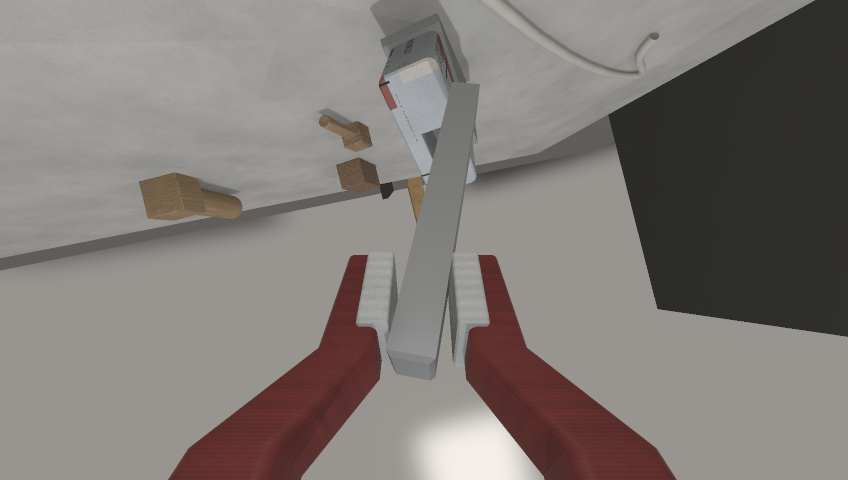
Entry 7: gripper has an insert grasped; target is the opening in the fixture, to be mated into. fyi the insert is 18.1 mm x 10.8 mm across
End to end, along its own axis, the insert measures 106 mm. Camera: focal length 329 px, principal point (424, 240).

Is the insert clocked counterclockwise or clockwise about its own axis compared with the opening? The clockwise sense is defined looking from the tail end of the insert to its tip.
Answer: Clockwise
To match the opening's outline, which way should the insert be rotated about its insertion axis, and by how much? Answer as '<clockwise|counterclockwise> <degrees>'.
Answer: counterclockwise 22
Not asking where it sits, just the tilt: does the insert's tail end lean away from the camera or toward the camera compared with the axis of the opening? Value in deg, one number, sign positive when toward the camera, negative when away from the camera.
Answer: -10
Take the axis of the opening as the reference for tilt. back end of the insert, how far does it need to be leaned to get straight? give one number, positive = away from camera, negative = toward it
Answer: -10°
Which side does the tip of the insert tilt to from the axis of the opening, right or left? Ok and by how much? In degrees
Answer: 9° right
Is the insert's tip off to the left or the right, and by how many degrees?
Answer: The right, 9°
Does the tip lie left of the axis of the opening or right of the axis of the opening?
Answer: Right
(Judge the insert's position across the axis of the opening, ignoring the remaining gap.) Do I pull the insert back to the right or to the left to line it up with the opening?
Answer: left
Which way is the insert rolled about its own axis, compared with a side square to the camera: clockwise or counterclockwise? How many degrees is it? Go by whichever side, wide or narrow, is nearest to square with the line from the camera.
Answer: 6° counterclockwise
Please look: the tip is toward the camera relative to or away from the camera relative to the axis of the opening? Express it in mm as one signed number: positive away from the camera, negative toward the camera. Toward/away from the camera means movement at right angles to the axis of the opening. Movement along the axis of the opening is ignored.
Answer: -24.5
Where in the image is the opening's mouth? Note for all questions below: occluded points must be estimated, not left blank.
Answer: (439, 147)
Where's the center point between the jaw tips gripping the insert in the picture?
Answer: (423, 276)
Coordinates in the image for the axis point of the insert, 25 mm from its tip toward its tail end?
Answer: (456, 142)
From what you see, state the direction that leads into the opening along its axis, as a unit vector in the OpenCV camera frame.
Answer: [0.05, -0.71, 0.70]
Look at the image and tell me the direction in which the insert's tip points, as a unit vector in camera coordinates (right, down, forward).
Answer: [0.18, -0.81, 0.55]
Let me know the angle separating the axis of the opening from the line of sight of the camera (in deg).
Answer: 29
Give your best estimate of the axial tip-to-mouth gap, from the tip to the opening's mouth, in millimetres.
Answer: 8.3
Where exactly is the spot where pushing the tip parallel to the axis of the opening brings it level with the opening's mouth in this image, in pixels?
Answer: (463, 94)
